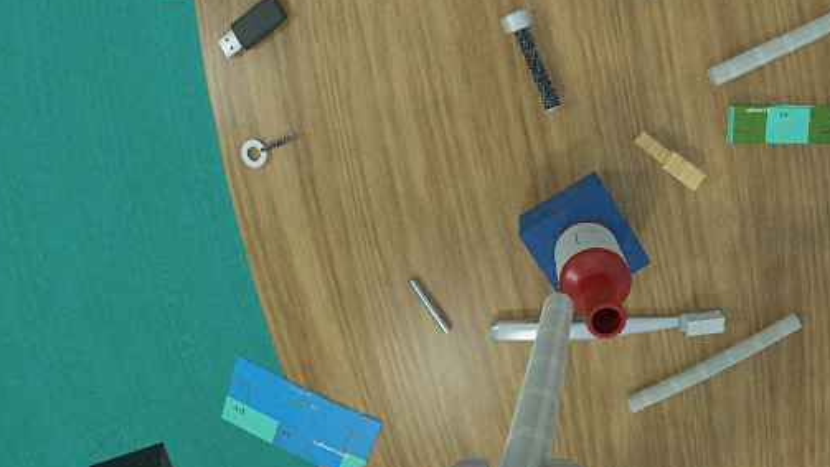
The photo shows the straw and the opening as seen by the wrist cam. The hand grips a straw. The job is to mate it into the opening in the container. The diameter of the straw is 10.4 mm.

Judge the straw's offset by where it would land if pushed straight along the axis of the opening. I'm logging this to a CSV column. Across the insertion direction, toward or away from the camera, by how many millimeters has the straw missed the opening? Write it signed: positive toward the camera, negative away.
11.1
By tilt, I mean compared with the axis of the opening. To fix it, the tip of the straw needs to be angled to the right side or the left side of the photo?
It needs to be angled to the left side.
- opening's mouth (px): (606, 321)
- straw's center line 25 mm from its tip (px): (552, 337)
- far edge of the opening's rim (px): (609, 334)
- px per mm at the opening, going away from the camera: 2.4
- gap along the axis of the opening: 2.6 mm
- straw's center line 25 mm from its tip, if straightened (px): (562, 337)
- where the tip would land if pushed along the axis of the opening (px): (558, 303)
